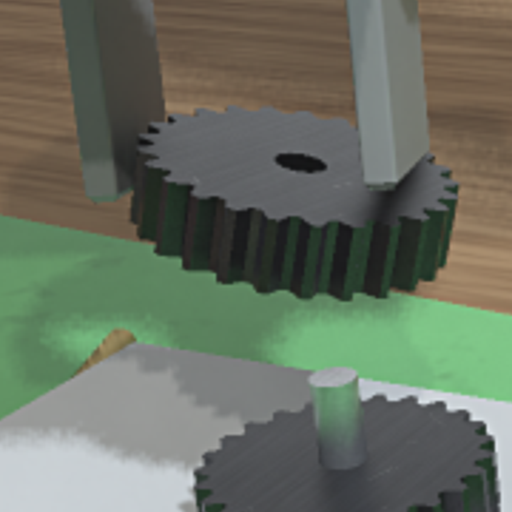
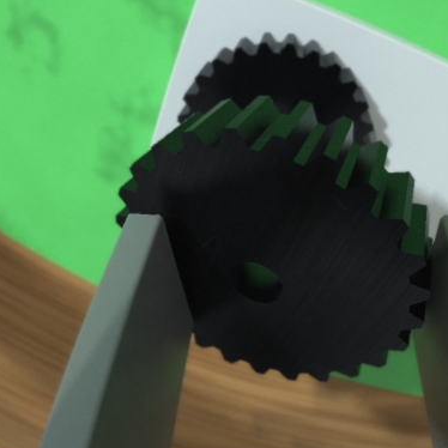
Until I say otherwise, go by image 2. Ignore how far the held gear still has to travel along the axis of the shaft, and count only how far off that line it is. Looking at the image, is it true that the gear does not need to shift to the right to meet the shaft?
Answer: Yes
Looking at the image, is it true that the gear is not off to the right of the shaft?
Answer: No
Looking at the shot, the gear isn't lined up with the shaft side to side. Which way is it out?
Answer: Right
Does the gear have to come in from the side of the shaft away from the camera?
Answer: No
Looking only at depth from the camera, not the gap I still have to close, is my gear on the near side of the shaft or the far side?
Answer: It's on the near side.
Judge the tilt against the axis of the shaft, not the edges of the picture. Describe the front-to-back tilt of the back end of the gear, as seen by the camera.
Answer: Leaning away from the camera
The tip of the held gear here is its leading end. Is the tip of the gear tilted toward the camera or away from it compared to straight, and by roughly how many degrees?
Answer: Toward the camera, 2°
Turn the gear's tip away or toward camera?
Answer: away
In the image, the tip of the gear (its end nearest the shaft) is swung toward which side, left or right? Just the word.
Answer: right
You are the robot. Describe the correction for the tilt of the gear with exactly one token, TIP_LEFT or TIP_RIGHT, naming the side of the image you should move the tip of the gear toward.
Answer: TIP_LEFT
